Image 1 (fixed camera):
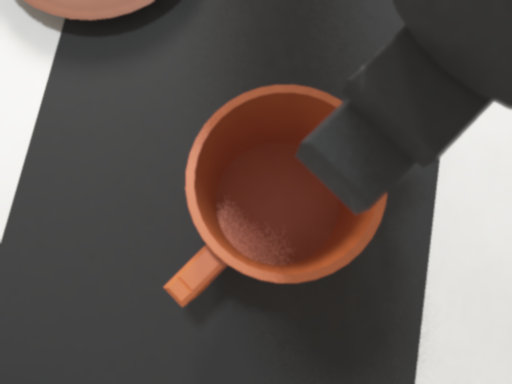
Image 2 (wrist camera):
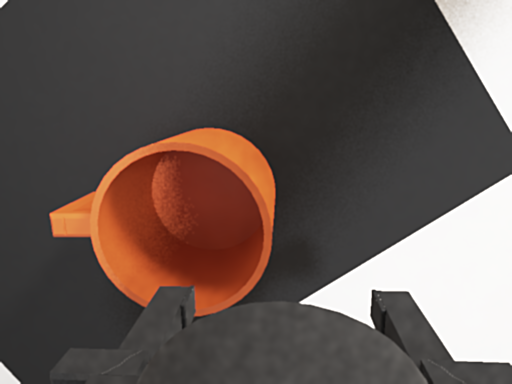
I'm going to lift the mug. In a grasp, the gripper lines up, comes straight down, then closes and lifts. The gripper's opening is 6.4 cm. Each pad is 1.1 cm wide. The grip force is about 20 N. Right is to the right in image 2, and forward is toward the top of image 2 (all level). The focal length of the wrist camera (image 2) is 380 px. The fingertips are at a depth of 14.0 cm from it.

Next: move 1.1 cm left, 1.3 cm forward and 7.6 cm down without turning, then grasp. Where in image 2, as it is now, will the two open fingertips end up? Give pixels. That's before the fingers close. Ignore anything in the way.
(205, 208) and (320, 208)

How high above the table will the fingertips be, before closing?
3.8 cm

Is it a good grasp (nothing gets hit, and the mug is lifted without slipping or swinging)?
Yes
